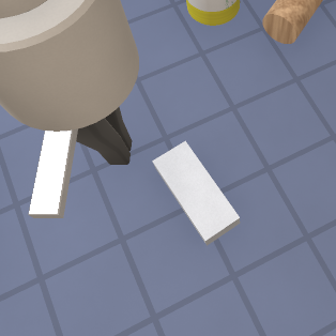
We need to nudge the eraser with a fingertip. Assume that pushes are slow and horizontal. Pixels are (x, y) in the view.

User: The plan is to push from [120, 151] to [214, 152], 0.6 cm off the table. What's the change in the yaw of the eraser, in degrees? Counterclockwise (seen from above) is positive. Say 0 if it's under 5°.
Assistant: -45
